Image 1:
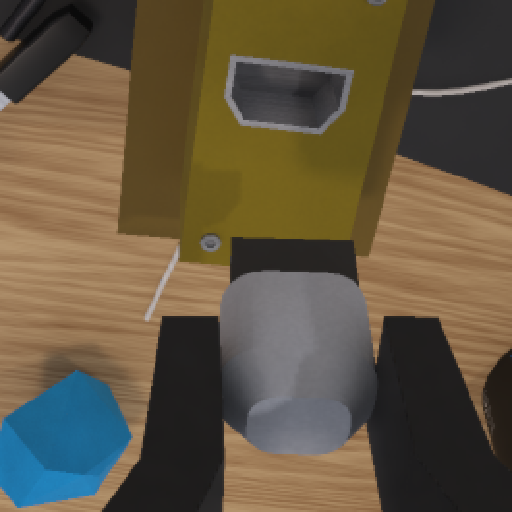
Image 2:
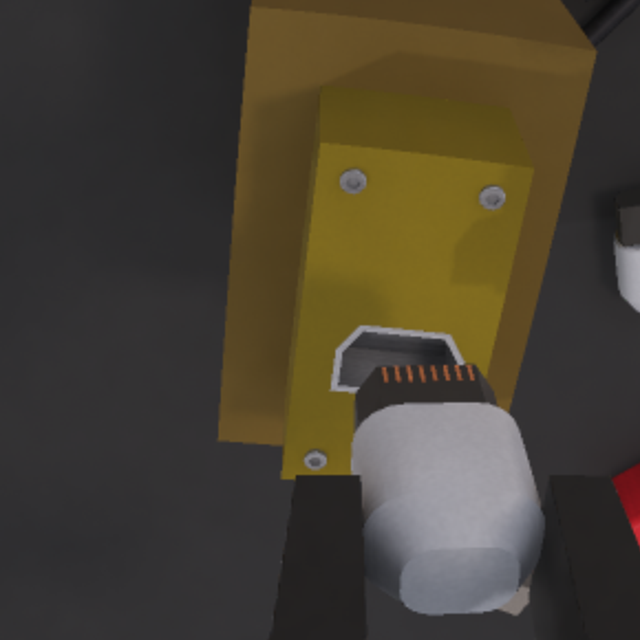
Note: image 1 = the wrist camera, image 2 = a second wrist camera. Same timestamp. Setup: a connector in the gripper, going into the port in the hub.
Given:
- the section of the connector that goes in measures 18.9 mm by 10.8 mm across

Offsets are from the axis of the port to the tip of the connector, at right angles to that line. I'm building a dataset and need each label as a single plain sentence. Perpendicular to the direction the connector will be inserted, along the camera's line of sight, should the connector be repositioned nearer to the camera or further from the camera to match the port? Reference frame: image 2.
It should be repositioned further from the camera.

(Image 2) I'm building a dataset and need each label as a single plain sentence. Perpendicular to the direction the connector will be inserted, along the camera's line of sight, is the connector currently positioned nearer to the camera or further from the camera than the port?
It is positioned nearer to the camera.

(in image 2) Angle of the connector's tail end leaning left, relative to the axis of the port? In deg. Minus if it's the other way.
-2.6

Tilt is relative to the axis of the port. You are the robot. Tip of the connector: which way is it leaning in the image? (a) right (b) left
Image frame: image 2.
b

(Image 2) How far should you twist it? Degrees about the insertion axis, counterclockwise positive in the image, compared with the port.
-6.5

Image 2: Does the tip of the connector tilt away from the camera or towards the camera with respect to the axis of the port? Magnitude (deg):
0.9° towards

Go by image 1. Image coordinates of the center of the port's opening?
(286, 96)

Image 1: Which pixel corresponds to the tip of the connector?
(290, 266)

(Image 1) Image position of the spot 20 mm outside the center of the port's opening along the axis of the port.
(297, 153)

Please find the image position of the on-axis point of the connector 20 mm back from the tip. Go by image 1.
(294, 348)

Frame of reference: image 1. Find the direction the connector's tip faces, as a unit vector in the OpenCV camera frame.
[0.05, -0.67, 0.74]

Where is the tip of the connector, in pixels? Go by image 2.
(424, 396)

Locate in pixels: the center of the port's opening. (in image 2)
(399, 363)

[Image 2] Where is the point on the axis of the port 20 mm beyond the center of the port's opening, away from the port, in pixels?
(406, 436)

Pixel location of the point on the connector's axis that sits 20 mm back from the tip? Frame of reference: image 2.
(442, 492)

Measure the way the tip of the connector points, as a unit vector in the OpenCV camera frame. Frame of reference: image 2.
[-0.05, -0.69, 0.72]

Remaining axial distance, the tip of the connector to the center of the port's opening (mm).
30.3 mm

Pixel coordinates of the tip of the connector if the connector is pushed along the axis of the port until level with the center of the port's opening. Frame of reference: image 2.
(410, 287)

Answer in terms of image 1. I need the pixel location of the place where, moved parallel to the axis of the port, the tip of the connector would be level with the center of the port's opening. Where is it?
(276, 167)
